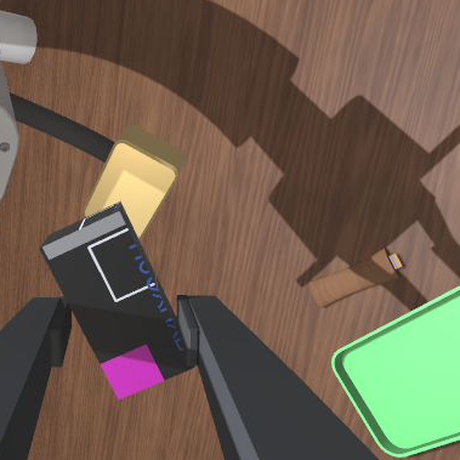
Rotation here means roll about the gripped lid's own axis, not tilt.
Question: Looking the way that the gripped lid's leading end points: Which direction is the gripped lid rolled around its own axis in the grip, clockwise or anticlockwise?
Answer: anticlockwise
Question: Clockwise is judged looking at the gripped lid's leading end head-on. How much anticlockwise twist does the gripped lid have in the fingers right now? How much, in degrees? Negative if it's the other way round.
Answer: -24.9
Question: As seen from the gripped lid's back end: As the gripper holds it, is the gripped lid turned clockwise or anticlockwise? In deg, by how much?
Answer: 24.9 degrees anticlockwise
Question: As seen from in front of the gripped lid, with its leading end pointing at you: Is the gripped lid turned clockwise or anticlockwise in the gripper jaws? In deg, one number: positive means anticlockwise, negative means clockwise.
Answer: -24.9
